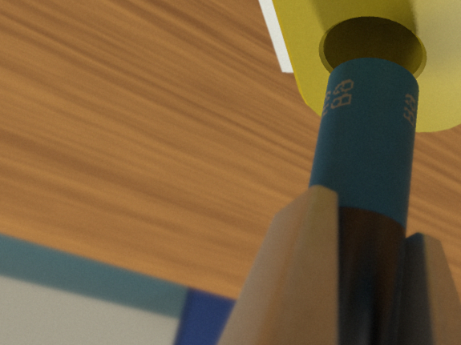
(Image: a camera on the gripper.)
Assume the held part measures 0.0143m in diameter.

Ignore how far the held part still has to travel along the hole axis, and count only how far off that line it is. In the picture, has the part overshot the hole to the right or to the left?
It has overshot to the right.
